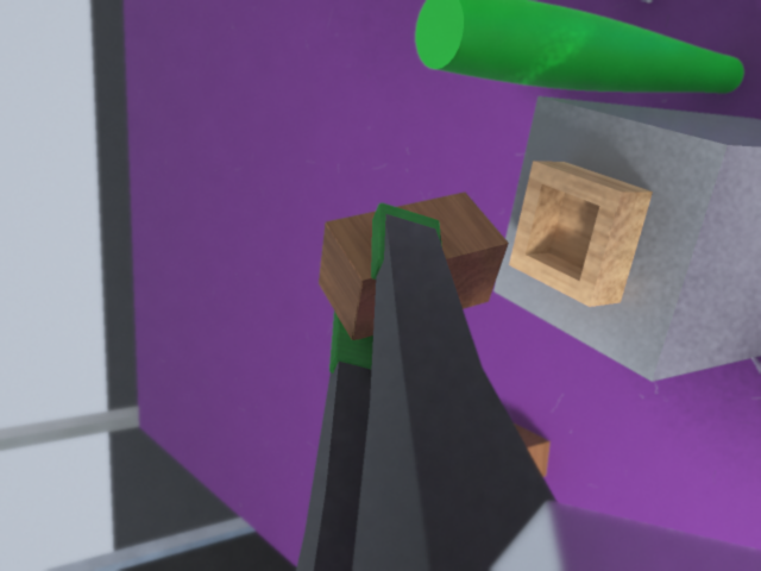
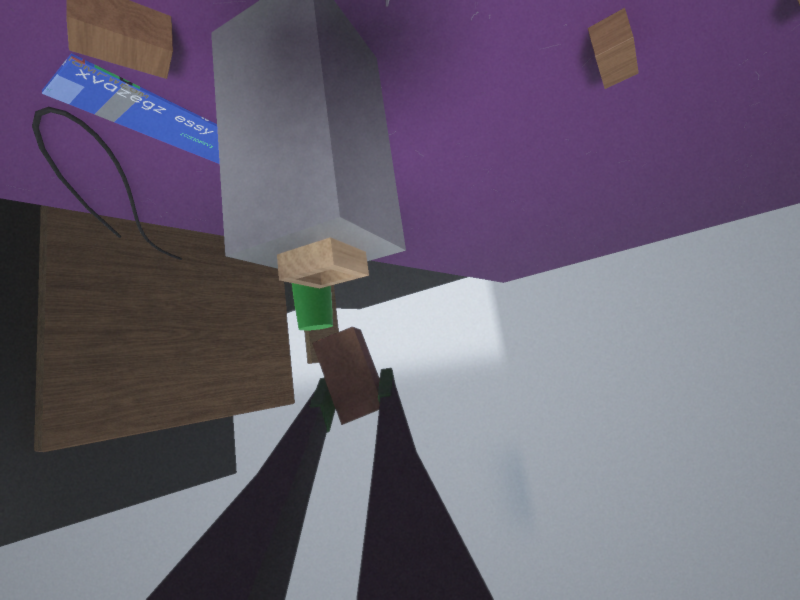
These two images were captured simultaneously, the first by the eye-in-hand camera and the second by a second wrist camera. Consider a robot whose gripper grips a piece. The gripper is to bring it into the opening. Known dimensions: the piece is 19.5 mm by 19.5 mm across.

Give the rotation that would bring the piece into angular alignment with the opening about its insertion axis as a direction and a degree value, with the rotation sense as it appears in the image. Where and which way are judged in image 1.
anticlockwise 20 deg
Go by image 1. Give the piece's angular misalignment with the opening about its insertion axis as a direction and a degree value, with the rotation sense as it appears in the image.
clockwise 20 deg
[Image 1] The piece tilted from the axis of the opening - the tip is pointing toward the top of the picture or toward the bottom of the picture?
up
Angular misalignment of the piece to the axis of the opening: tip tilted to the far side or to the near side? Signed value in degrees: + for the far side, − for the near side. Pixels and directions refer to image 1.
-10
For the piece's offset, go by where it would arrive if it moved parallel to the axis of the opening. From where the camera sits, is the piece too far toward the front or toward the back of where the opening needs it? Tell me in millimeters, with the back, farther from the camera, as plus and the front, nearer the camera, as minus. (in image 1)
+1 mm
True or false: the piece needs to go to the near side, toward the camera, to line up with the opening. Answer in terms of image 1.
True
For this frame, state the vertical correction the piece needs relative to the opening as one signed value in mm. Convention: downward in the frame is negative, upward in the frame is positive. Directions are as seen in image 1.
+3 mm
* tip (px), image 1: (477, 246)
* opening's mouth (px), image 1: (560, 231)
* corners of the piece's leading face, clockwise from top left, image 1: (466, 191), (509, 242), (489, 301), (450, 250)
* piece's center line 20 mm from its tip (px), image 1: (406, 264)
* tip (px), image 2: (337, 335)
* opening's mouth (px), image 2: (325, 277)
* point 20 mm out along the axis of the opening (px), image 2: (330, 318)
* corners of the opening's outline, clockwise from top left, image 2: (295, 279), (330, 269), (355, 276), (321, 285)
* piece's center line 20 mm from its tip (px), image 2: (352, 376)
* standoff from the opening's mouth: 29 mm
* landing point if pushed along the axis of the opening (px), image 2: (330, 276)
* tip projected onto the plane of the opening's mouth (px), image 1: (557, 242)
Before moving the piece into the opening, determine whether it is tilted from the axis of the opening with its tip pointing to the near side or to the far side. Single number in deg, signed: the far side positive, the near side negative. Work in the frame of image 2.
2
